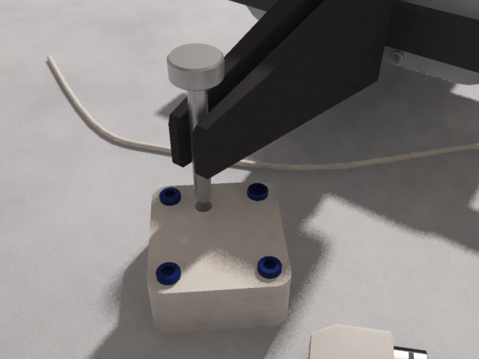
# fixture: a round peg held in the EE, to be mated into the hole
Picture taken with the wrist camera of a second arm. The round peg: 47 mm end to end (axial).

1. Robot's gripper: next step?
It's lined up and straight, so push it straight in.
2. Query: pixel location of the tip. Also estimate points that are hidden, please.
(203, 202)
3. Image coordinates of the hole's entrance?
(203, 205)
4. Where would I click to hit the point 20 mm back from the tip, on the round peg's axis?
(200, 147)
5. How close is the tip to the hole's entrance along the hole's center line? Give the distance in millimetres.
1.3 mm
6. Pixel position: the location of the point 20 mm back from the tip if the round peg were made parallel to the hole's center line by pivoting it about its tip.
(200, 147)
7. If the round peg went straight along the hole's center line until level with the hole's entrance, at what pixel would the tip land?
(203, 206)
